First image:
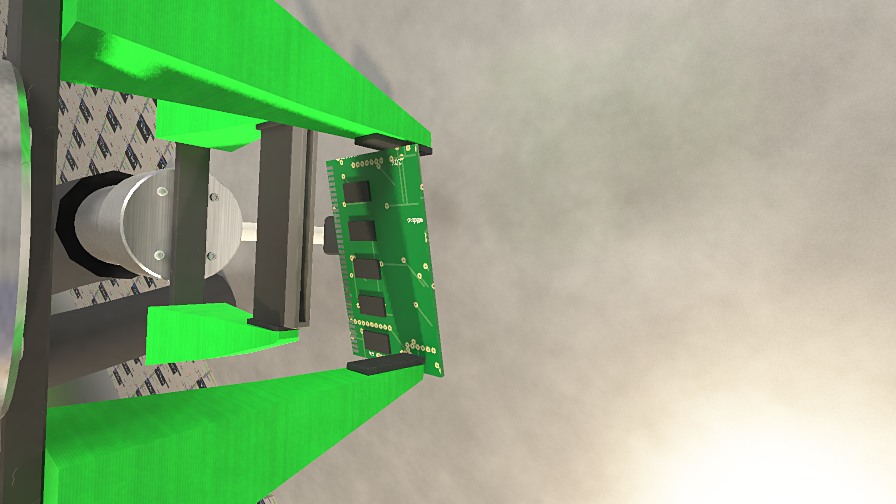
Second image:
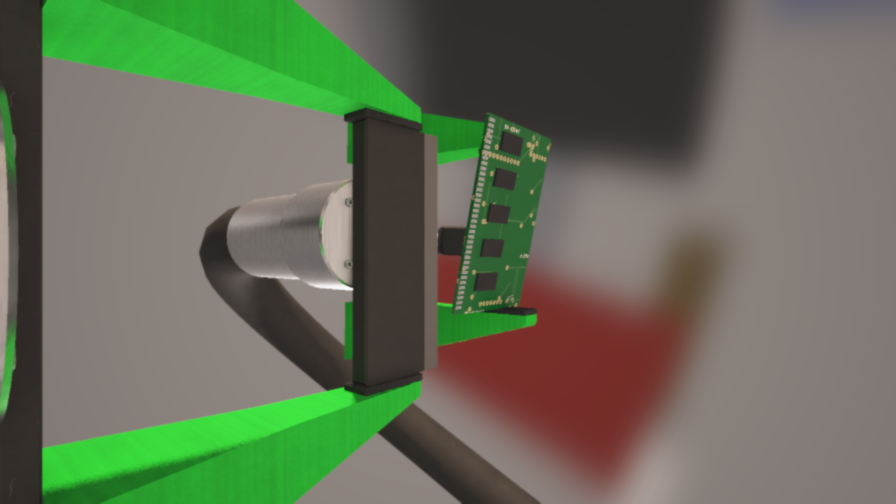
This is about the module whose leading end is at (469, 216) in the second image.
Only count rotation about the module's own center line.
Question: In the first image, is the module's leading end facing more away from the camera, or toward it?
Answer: Away
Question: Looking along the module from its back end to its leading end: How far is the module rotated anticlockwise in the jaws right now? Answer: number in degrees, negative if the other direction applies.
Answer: 12
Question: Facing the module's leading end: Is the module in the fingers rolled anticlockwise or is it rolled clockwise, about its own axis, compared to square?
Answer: Clockwise
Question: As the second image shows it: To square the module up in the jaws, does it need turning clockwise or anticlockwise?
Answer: Anticlockwise
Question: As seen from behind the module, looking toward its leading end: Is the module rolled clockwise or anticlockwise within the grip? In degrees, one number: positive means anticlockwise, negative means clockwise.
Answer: 12
